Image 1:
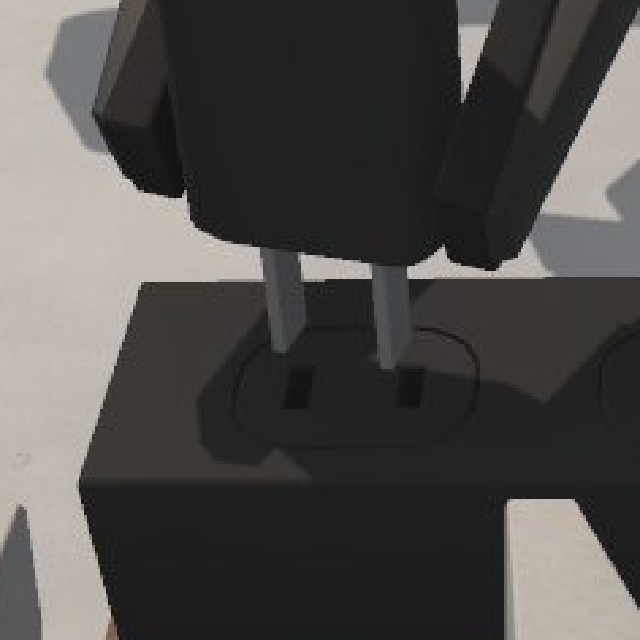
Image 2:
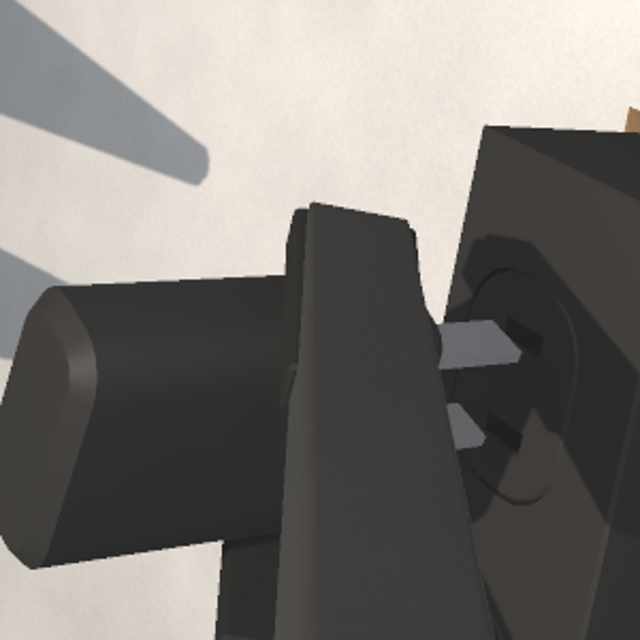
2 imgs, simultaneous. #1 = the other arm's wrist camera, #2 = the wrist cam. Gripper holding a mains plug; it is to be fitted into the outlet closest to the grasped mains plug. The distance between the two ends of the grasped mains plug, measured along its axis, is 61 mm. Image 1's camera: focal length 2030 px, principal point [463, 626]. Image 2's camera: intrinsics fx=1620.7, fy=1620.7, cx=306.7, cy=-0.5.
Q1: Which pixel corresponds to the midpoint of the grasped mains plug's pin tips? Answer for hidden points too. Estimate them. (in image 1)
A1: [343, 347]
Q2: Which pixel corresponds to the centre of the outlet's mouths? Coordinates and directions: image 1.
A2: [356, 386]
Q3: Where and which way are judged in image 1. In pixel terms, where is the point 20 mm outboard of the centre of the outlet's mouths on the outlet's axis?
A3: [335, 237]
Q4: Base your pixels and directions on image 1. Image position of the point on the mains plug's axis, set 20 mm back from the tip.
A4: [326, 188]
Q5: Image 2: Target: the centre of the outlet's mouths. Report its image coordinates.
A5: [511, 385]
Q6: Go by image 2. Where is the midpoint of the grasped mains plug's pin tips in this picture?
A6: [489, 382]
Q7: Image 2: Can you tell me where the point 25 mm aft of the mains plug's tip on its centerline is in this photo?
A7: [320, 399]
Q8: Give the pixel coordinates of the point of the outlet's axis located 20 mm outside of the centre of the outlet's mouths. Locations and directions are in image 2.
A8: [378, 392]
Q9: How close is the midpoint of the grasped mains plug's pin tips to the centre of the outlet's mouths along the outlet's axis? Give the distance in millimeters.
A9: 4.6 mm
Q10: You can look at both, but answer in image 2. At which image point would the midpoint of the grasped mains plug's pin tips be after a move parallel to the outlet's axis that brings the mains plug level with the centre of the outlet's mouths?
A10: [518, 381]
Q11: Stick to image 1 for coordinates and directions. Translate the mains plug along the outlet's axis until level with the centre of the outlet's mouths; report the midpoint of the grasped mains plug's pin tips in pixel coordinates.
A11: [347, 379]
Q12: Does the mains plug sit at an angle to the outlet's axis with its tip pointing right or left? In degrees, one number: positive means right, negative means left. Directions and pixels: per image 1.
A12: -1
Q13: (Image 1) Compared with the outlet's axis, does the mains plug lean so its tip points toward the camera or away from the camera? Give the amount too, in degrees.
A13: 2° toward
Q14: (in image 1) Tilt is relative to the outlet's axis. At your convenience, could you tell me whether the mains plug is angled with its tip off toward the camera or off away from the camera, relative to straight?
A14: Toward
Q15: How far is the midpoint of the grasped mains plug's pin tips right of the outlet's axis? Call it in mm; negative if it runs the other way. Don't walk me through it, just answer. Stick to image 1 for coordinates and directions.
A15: -0.8
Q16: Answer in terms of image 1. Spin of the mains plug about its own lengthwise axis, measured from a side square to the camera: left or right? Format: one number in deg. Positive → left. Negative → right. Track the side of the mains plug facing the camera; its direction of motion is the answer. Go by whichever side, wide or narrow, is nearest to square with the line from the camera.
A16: +25
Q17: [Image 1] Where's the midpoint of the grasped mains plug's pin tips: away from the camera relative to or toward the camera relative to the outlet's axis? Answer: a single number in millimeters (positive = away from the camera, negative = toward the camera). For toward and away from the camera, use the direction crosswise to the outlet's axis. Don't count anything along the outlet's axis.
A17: +1.4
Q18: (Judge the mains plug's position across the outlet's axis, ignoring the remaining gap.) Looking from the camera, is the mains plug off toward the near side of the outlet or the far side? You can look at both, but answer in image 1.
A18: Far side
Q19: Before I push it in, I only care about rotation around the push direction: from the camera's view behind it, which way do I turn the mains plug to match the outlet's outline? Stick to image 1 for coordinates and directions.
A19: Counterclockwise
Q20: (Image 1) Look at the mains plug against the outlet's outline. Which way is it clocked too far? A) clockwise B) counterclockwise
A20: A
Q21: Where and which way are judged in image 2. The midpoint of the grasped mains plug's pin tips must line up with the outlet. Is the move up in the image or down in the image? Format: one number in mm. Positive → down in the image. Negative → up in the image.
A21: +0.4
